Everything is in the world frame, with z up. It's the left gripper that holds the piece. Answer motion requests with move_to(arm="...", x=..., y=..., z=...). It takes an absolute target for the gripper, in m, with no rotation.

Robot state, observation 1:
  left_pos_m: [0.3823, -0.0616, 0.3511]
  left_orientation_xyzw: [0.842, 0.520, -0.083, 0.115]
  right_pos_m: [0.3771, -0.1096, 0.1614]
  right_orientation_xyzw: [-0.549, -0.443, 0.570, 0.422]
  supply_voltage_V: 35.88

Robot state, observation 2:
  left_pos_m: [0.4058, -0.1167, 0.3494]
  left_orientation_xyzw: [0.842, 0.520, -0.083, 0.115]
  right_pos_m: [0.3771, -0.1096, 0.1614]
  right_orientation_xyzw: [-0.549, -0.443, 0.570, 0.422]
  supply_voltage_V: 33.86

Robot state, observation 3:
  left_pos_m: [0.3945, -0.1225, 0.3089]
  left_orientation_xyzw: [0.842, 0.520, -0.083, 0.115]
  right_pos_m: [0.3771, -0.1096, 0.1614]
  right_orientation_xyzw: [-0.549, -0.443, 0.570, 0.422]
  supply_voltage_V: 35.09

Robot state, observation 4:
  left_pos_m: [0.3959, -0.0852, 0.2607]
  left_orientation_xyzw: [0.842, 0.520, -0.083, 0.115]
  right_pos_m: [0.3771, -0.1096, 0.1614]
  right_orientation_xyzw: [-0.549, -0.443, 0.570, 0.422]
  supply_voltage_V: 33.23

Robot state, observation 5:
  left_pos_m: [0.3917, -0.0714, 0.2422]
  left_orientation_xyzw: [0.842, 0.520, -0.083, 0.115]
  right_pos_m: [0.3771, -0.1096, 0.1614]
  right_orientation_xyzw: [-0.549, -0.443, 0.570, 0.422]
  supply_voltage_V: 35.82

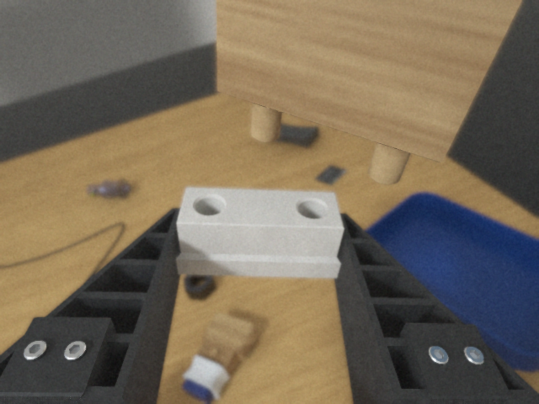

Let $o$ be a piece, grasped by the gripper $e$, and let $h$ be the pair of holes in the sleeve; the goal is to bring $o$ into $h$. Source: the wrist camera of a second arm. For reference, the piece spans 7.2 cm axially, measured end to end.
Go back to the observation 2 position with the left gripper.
move_to(arm="left", x=0.4058, y=-0.1167, z=0.3494)
